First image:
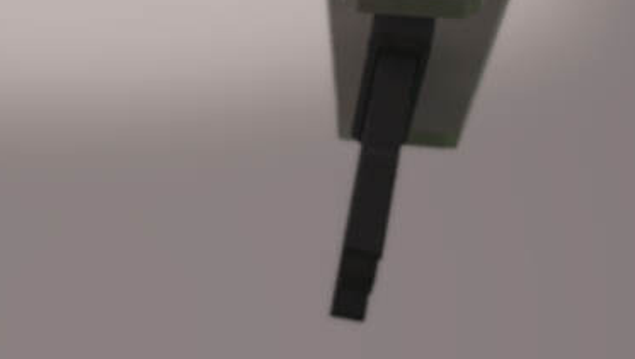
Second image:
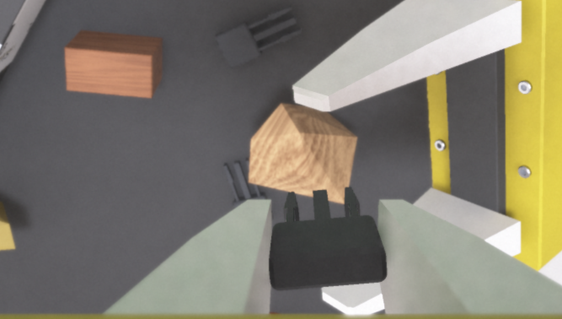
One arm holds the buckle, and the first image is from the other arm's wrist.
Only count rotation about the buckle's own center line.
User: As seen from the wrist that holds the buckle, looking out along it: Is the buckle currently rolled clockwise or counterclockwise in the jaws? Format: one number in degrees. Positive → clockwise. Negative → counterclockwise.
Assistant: -5
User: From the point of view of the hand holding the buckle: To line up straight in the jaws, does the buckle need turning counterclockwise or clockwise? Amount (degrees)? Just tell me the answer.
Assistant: 5 deg clockwise
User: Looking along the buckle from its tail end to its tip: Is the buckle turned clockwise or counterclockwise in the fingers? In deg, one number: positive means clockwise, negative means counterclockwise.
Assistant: -5
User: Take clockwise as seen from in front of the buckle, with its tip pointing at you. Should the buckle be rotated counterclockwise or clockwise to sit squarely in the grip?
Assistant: counterclockwise
